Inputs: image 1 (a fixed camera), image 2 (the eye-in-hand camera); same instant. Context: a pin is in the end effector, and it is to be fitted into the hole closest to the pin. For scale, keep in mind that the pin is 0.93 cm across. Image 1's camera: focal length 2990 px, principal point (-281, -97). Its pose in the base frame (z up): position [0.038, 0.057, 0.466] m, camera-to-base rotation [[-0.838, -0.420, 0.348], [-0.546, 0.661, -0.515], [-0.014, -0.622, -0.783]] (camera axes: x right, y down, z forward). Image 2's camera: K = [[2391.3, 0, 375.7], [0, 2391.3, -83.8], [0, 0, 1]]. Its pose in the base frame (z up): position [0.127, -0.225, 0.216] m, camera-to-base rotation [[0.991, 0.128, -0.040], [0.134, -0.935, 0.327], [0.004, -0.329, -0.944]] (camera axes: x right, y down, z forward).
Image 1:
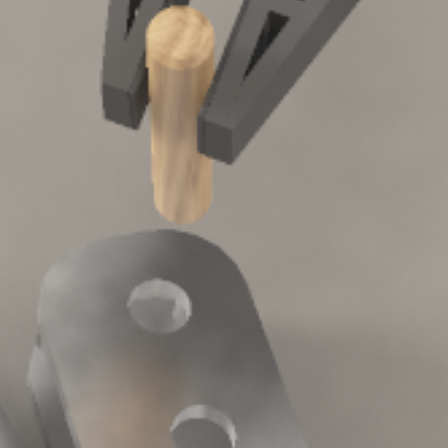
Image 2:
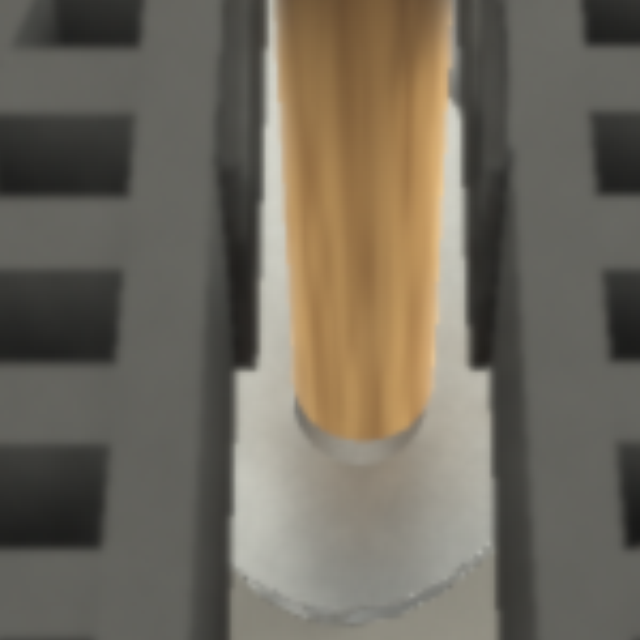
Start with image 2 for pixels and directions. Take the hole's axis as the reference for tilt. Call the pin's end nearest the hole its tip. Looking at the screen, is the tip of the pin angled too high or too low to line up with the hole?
Too low

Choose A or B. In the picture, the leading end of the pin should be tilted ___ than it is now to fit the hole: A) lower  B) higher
B

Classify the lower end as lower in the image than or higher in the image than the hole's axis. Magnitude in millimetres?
3.2 mm lower
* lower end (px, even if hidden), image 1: (182, 198)
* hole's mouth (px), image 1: (159, 306)
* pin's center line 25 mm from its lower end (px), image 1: (182, 153)
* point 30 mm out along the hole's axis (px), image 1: (178, 210)
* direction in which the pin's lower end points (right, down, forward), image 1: [0.15, 0.37, 0.92]
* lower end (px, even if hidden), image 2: (363, 384)
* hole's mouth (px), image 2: (359, 396)
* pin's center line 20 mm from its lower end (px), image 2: (363, 232)
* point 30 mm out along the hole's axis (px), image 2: (358, 333)
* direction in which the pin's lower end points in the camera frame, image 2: [0.00, 0.61, 0.79]
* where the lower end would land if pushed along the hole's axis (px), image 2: (363, 437)
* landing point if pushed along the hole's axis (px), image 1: (164, 290)
